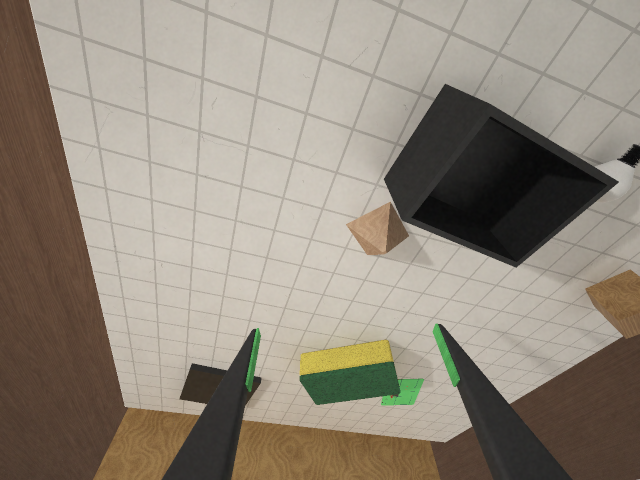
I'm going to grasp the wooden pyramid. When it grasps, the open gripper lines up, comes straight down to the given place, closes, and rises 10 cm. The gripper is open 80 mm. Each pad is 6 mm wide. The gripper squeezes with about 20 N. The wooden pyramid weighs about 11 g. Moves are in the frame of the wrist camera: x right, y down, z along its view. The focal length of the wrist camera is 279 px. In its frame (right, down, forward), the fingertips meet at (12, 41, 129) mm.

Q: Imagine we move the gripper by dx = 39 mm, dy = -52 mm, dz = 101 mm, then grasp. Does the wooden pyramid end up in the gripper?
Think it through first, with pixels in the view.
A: Open fingertips: (333, 228) and (431, 225)
Their height above the table: 9 mm
Way in: clear.
The fingers overlap it by 15 mm from their tips.
They meet a corner or a slope.
That's too steep for friction to hold.
Answer: No.
